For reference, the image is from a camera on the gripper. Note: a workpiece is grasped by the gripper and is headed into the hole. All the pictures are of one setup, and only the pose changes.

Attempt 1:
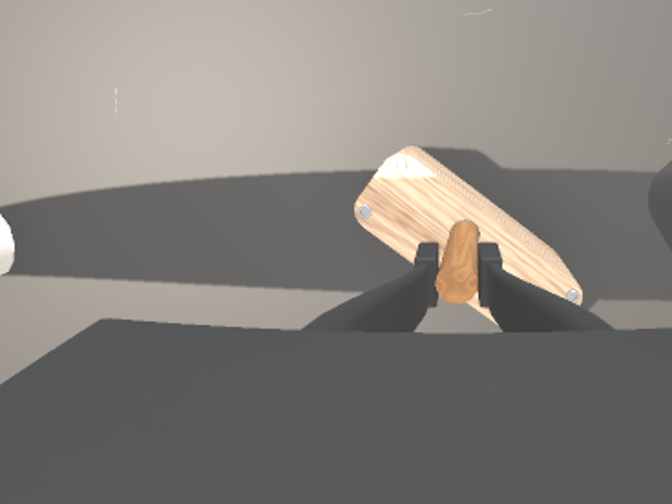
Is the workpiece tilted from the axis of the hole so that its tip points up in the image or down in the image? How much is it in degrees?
down, 1.7 degrees

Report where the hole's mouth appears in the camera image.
(464, 234)

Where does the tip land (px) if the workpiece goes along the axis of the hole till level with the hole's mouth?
(464, 234)

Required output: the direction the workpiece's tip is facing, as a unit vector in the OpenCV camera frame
[0.04, -0.17, 0.99]

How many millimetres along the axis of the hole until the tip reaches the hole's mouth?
Can't tell exactly from nearly end-on: probably 0 to 17 mm. A side view would settle it.

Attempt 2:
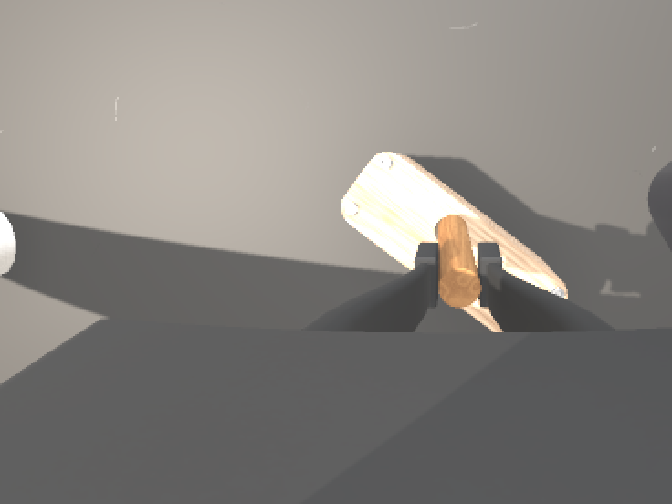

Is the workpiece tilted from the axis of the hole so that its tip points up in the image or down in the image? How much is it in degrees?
up, 7.0 degrees

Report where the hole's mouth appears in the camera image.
(449, 231)

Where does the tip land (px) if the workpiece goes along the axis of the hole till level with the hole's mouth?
(452, 227)

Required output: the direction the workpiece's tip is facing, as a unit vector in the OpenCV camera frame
[-0.04, -0.22, 0.97]

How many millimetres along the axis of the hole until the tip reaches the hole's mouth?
Can't tell exactly from nearly end-on: probably 0 to 21 mm. A side view would settle it.

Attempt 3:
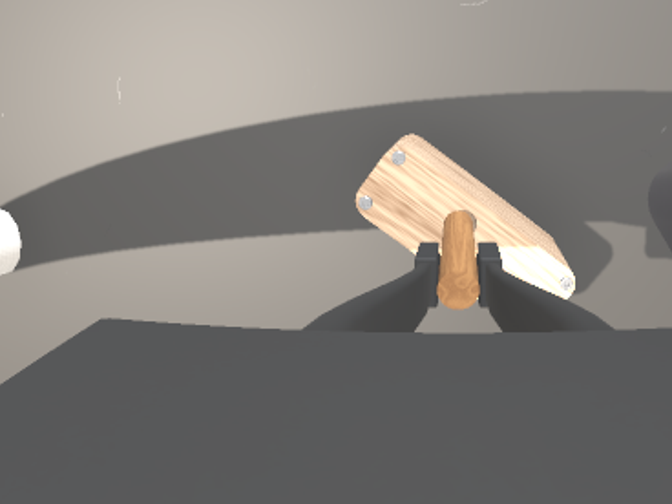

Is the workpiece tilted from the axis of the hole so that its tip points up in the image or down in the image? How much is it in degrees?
0.0 degrees

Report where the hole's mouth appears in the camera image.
(462, 224)

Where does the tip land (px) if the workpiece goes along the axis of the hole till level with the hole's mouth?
(458, 218)

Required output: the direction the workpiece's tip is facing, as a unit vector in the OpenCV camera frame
[0.00, -0.26, 0.97]

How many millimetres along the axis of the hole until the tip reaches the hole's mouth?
Can't tell exactly from nearly end-on: probably 2 to 26 mm. A side view would settle it.

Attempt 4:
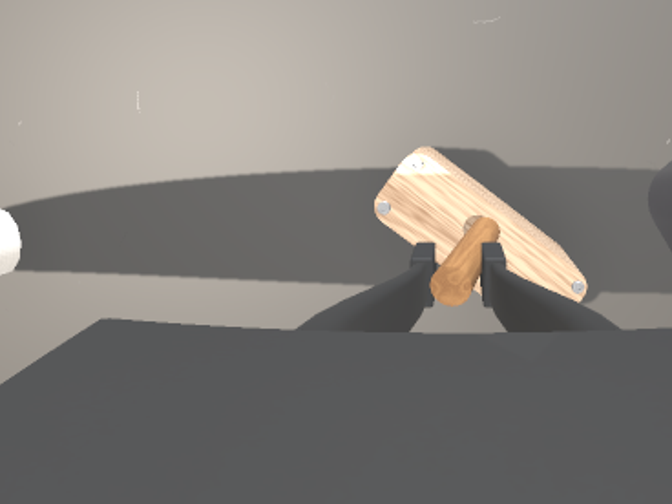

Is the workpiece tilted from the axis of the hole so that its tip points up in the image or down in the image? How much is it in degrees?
up, 0.6 degrees

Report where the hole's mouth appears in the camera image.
(477, 229)

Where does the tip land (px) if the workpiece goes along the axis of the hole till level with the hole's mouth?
(483, 222)

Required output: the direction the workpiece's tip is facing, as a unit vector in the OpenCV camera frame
[0.18, -0.20, 0.96]

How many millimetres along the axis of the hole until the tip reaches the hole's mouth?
Can't tell exactly from nearly end-on: probably 10 to 35 mm. A side view would settle it.
